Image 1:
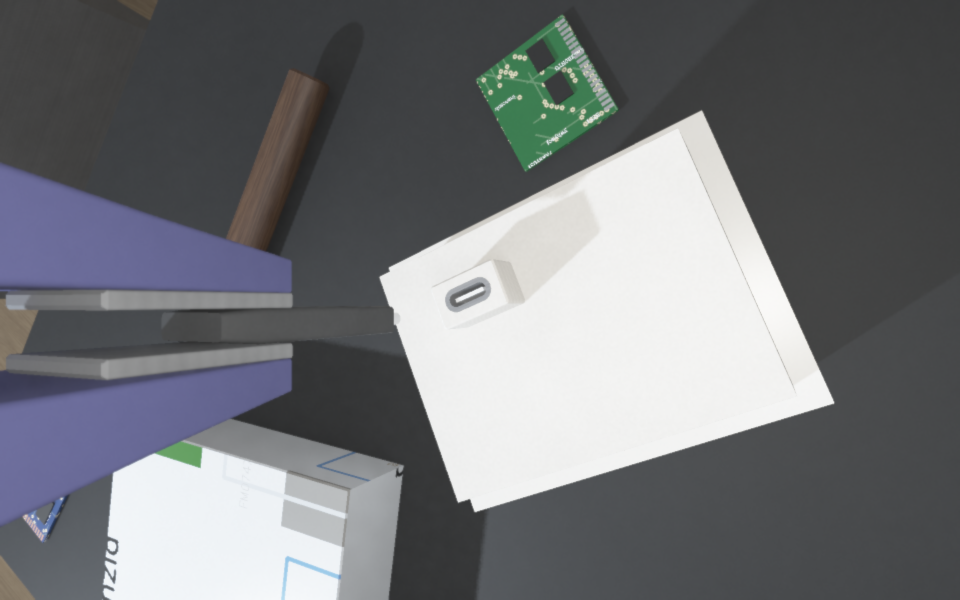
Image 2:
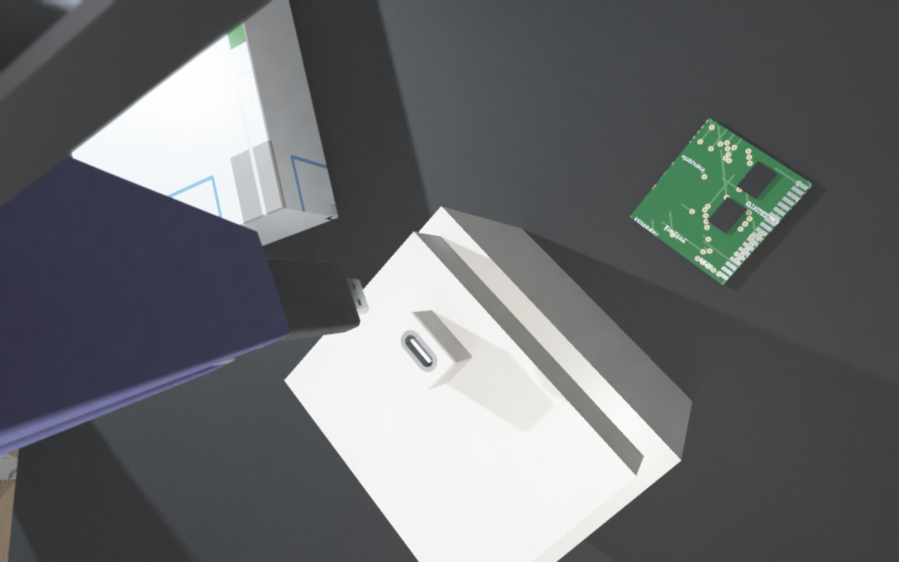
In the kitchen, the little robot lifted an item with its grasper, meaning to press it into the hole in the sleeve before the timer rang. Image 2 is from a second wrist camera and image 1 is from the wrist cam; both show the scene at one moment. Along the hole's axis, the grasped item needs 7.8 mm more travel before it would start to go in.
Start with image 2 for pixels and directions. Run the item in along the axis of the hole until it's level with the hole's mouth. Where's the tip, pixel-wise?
[379, 295]
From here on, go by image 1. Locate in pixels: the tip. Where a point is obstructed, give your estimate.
[383, 318]
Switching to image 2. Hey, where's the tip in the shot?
[360, 296]
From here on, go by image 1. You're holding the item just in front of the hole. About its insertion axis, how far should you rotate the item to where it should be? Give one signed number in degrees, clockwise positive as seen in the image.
-22°
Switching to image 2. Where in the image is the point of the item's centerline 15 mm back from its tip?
[318, 297]
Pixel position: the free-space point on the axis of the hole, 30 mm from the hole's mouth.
[341, 368]
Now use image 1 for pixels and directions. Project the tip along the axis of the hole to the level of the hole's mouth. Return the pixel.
[403, 317]
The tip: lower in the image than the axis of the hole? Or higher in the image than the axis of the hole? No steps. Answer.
lower
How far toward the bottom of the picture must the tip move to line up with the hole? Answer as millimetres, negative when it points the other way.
-4.5
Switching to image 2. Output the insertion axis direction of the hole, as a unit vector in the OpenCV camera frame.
[0.40, 0.00, 0.92]
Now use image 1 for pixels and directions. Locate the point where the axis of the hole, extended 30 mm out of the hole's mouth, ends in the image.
[389, 293]
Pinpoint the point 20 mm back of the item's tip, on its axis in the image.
[321, 321]
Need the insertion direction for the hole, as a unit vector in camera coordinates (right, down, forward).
[0.40, 0.00, 0.92]
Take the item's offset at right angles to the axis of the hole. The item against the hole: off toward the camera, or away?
away
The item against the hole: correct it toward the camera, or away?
toward the camera
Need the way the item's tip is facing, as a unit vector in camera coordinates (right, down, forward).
[0.40, 0.00, 0.92]
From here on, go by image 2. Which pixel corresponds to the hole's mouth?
[418, 350]
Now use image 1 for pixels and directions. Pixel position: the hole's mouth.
[467, 294]
